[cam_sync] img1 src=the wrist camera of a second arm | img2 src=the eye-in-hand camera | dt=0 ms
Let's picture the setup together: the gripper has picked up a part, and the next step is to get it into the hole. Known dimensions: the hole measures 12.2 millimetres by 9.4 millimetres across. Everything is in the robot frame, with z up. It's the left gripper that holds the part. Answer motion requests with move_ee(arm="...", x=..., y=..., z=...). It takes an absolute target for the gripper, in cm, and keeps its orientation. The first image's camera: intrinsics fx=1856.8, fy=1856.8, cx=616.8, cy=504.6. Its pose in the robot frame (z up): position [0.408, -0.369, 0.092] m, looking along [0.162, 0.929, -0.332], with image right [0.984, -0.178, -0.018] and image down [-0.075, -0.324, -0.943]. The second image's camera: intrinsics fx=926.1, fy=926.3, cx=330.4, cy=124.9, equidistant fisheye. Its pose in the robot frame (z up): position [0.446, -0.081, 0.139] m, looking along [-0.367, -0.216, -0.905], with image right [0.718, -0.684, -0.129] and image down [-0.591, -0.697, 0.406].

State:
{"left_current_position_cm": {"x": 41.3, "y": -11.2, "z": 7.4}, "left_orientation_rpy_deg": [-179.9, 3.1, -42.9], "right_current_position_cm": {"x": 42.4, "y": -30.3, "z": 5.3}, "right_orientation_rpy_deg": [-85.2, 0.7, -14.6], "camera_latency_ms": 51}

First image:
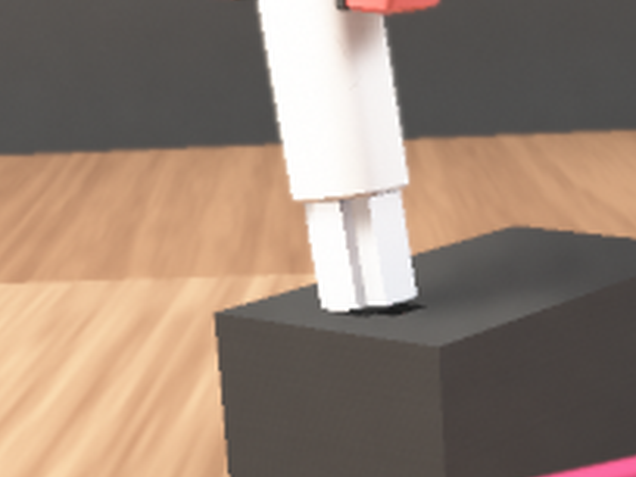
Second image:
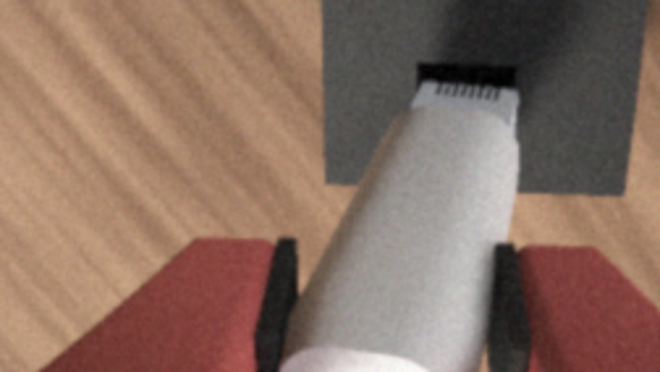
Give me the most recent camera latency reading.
51 ms

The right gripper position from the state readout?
{"x": 42.4, "y": -30.3, "z": 5.3}

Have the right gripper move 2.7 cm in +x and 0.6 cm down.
move_ee(arm="right", x=45.1, y=-30.3, z=4.7)
